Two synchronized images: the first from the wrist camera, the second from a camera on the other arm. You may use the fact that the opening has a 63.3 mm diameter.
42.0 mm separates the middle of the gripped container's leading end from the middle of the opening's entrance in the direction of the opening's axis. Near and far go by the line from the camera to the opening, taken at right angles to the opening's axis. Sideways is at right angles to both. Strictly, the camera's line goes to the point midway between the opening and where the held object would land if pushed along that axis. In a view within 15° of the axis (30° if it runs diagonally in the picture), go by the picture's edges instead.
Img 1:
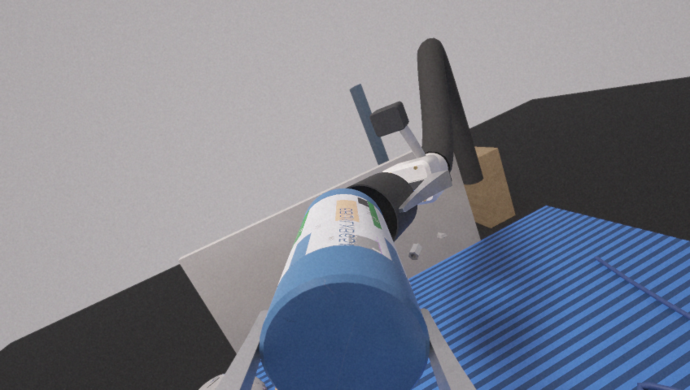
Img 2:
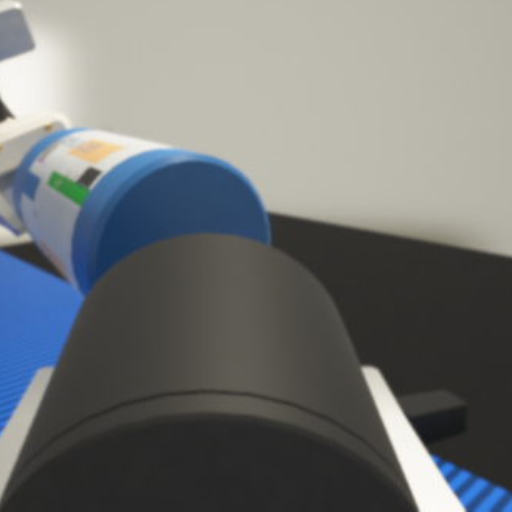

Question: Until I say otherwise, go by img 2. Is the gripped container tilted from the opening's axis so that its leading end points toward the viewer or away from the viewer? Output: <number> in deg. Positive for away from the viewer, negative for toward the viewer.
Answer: -10
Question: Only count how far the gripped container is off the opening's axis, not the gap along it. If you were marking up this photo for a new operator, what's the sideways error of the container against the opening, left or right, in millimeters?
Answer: Left, 6.1 mm
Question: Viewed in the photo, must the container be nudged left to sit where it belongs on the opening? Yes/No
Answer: No
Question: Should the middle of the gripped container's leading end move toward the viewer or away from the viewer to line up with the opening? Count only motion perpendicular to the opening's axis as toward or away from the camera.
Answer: away
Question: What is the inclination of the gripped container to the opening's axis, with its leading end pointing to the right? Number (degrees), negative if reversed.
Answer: 28
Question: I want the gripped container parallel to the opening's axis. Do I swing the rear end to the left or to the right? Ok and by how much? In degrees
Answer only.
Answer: 28° right
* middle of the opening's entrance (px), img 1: [363, 220]
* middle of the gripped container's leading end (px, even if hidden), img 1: [343, 226]
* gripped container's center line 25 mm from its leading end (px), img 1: [343, 239]
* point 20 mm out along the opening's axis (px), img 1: [353, 227]
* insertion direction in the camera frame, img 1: [0.48, -0.25, 0.84]
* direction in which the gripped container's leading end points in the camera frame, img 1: [-0.01, -0.25, 0.97]
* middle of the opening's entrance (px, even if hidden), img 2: [207, 363]
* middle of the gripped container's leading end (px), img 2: [188, 255]
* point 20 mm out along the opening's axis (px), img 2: [207, 317]
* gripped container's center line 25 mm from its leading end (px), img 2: [156, 236]
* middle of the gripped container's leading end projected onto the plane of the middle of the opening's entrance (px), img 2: [183, 333]
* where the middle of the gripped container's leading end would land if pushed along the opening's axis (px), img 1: [366, 210]
